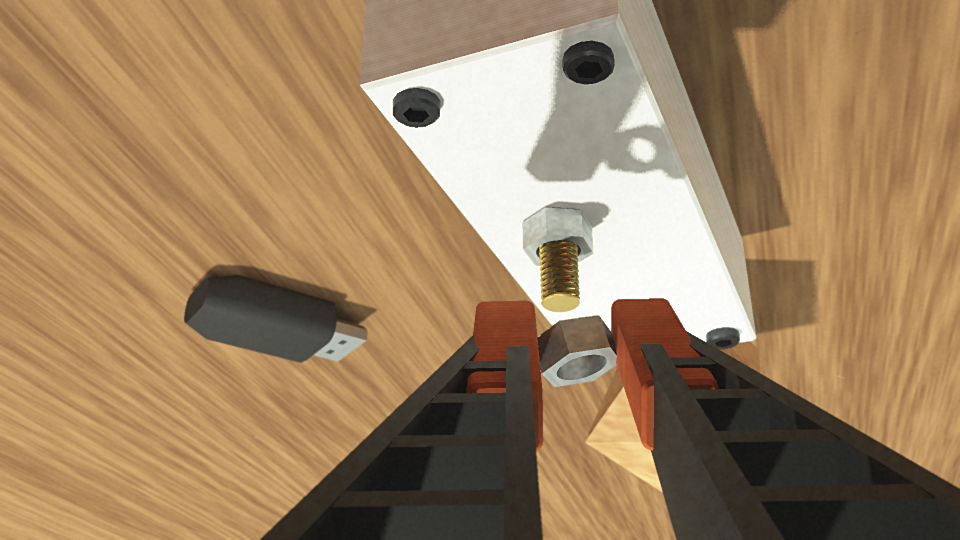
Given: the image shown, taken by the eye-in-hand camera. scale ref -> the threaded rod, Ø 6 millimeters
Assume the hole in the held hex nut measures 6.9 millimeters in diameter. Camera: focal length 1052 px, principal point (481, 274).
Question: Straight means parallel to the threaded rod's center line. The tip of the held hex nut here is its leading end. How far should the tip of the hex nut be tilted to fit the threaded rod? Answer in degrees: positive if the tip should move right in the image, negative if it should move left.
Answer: +13°
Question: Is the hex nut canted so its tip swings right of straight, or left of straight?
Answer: Left
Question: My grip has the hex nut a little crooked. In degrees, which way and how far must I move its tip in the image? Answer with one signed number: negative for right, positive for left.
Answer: -13°
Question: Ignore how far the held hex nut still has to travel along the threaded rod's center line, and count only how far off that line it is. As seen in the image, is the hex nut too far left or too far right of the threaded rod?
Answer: Too far right
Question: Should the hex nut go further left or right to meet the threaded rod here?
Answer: left
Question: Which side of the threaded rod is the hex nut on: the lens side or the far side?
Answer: the lens side
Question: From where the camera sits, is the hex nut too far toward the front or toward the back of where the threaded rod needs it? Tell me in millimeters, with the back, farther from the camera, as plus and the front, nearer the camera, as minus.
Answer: -12.3 mm
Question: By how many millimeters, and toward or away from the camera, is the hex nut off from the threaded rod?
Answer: 12.3 mm toward the camera.
